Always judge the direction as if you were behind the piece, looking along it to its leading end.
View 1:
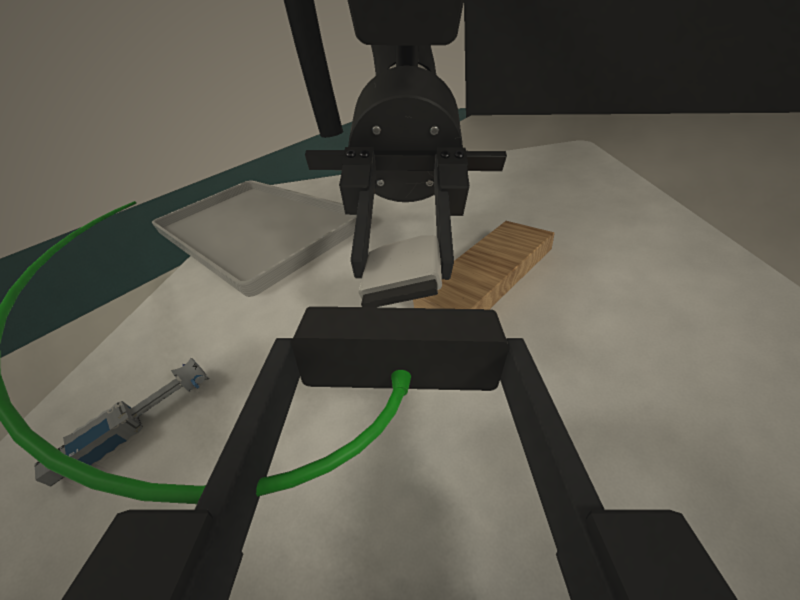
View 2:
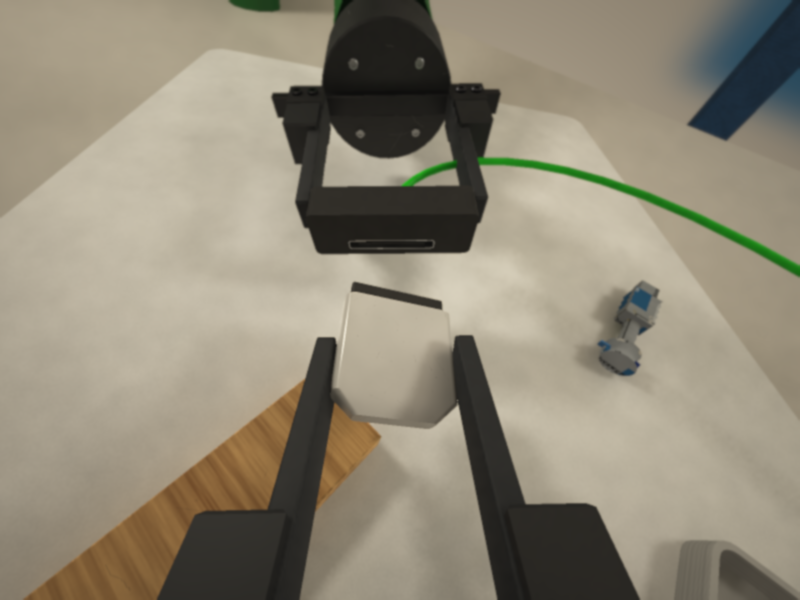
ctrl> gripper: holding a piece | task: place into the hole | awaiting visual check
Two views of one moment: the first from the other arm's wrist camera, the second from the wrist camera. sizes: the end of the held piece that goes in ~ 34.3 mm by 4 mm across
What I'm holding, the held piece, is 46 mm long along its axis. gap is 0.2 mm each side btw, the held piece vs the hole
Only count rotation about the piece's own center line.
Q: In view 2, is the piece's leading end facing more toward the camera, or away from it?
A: away
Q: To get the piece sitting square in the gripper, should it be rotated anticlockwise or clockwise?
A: anticlockwise
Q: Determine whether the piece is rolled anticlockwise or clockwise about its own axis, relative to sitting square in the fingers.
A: clockwise
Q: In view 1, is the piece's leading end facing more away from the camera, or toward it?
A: toward
